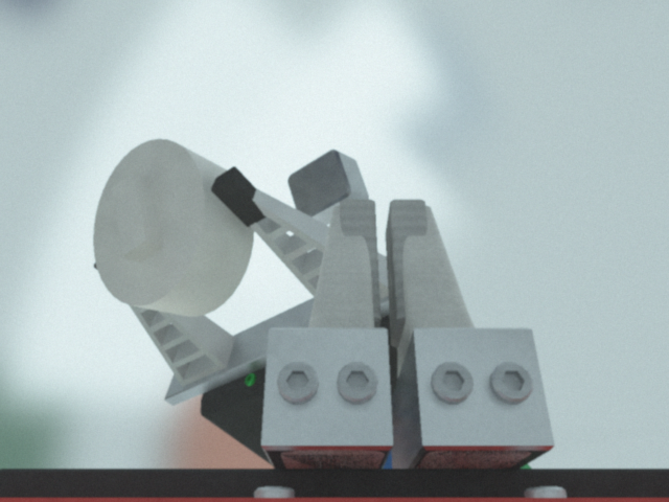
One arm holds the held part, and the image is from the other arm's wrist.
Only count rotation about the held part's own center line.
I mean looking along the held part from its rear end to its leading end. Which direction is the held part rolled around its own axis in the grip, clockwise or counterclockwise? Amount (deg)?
clockwise, 5 degrees
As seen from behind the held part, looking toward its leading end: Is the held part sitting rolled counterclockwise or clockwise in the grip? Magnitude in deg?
clockwise, 5 degrees
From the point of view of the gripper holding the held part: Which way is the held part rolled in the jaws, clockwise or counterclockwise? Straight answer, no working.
clockwise
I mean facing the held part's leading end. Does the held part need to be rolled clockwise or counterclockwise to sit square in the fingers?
clockwise
